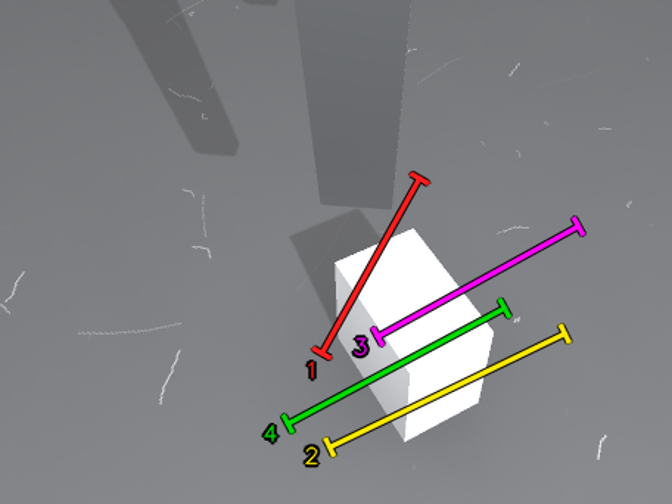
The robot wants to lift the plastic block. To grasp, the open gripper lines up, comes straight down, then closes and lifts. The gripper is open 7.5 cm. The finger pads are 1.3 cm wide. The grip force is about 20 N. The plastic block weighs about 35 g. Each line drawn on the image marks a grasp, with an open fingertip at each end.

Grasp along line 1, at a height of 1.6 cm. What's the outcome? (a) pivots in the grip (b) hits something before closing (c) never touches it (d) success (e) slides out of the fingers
e
